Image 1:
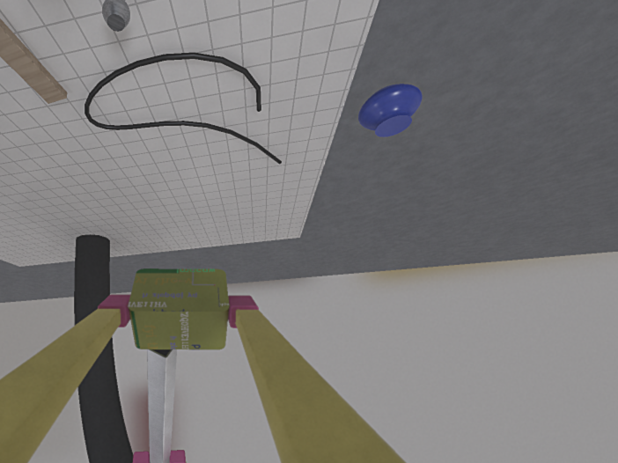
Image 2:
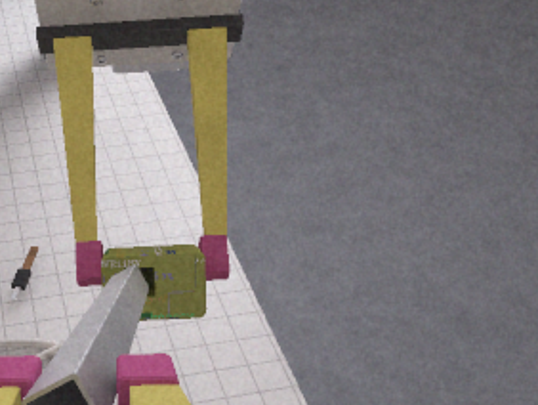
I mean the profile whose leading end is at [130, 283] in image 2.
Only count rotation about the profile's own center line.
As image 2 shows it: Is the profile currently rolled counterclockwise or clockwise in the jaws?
Counterclockwise
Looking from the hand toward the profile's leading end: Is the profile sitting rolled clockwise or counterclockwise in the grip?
Counterclockwise
